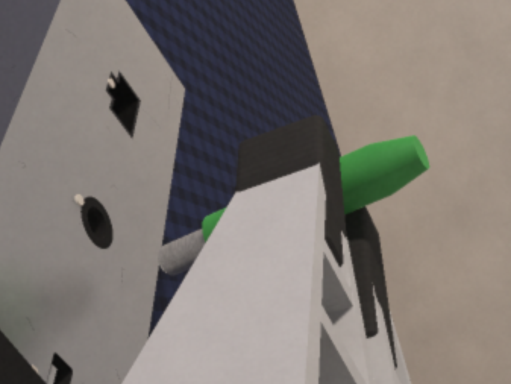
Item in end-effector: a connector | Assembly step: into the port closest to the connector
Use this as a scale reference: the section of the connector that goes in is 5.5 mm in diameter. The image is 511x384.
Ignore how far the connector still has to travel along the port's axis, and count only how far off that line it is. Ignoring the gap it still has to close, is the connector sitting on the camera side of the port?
No
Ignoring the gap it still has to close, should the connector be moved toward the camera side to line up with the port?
Yes
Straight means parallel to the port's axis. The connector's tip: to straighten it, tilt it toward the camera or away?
Toward, by 5.1°.
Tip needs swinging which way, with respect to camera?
Toward the camera.
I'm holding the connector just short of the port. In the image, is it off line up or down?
down
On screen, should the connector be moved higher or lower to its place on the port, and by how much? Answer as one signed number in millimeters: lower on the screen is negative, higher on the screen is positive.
+11 mm
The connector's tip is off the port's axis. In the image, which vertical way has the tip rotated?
Down
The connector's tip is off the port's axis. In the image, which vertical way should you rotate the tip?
Up
